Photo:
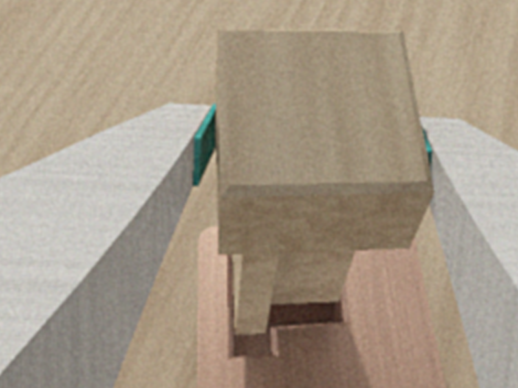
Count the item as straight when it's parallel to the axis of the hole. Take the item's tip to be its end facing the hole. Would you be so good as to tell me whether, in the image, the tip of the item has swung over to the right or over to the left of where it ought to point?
It has swung 4° over to the left.
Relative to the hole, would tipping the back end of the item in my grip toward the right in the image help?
No
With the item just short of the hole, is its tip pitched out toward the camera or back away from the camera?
Back away from the camera
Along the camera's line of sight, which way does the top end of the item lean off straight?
Toward the camera
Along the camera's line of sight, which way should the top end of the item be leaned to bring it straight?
Away from the camera
